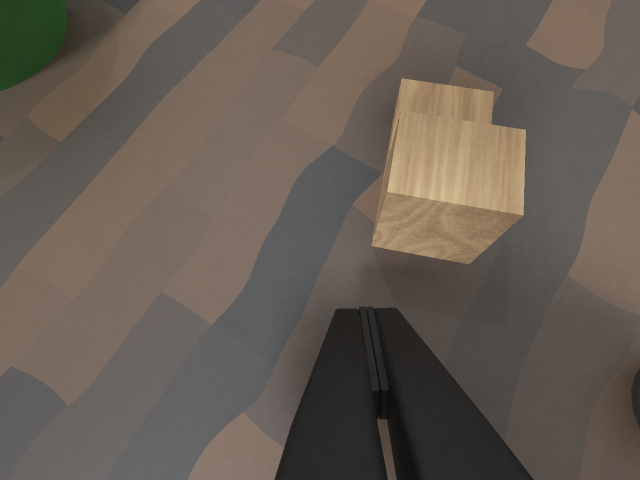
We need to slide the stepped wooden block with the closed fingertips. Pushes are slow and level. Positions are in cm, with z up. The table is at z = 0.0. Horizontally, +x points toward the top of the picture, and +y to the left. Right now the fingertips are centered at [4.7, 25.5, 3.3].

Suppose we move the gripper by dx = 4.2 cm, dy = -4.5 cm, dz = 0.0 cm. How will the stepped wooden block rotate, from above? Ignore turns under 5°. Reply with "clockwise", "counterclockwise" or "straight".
counterclockwise

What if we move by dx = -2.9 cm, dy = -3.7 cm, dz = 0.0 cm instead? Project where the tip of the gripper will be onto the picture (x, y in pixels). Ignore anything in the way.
[495, 416]

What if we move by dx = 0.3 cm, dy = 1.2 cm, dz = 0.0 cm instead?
[327, 309]
